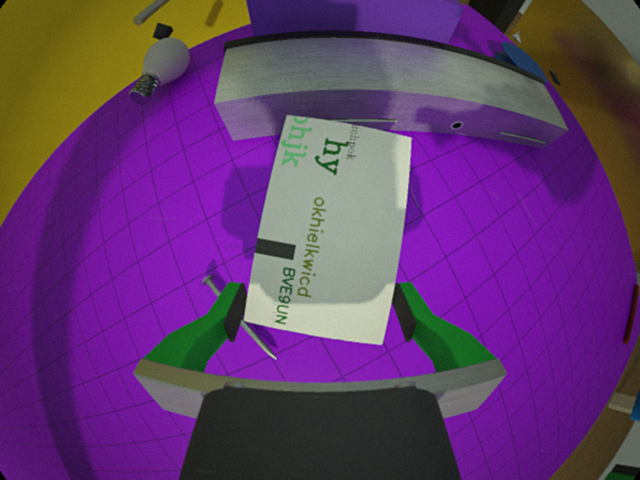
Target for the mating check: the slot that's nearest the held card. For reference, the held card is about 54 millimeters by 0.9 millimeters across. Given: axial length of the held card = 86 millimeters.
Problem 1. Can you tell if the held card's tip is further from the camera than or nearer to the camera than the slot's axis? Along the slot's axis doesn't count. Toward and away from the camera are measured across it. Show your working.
Tip at (349, 124), slot at (346, 120)
Gap along the axis ≈ 15.3 mm
Pushed straight in, it lands at (344, 98)
Its miss has a component of 21.1 px nearer to the camera
Scale that way ≈ 1.29 px/mm
Offset = 21.1 / 1.29 = 16.4 mm
So: nearer
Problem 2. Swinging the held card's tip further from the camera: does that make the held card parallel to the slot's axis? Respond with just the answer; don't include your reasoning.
yes
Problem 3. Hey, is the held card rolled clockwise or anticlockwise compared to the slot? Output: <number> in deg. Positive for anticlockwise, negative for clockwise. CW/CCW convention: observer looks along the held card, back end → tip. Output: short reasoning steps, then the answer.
Across its tip, its midline runs from (290, 115) to (408, 137)
Matched to the slot, that would run from (290, 115) to (407, 137)
So it's rolled about 1° anticlockwise
So: 1
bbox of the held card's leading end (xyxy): [290, 115, 408, 137]
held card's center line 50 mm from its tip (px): (330, 241)
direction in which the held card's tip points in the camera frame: [0.18, -0.98, 0.08]
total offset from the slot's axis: 16.4 mm
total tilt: 16°
